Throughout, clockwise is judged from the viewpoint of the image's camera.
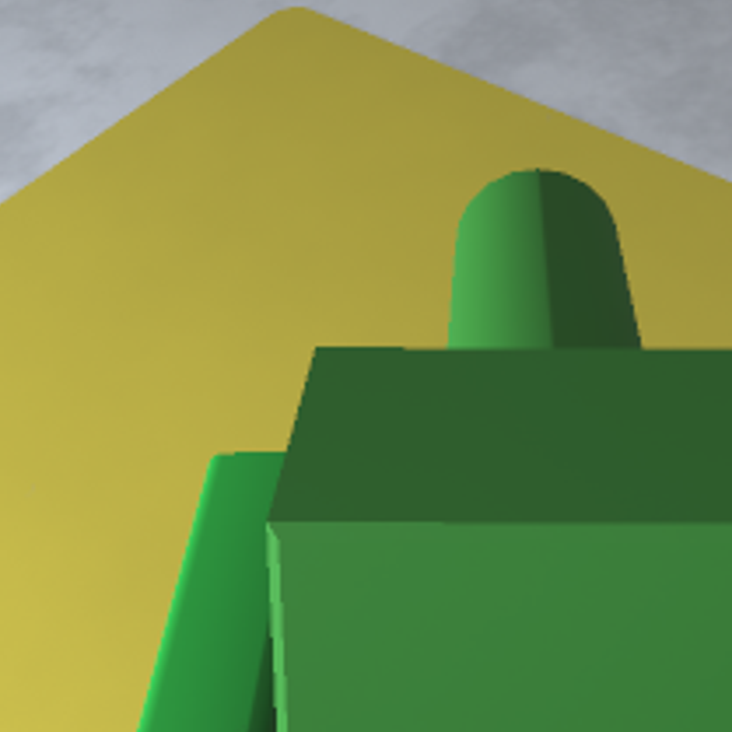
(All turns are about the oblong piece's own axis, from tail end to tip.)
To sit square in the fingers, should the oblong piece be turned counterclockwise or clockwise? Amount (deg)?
2° counterclockwise
